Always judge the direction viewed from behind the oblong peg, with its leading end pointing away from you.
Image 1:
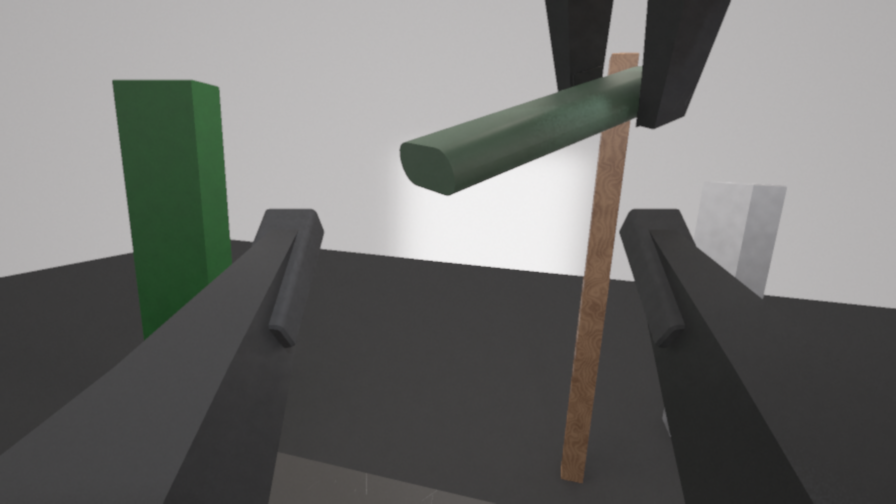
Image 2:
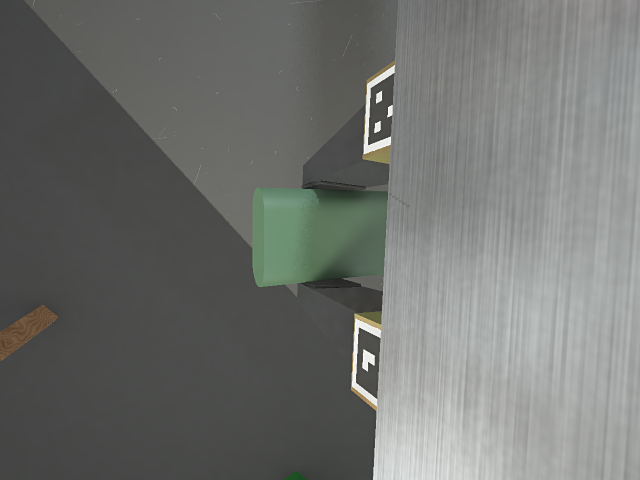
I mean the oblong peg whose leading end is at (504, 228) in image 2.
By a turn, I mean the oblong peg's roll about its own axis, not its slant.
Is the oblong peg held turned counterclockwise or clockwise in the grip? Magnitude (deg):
8 deg clockwise

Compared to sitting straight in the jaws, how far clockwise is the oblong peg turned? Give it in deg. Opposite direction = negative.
8
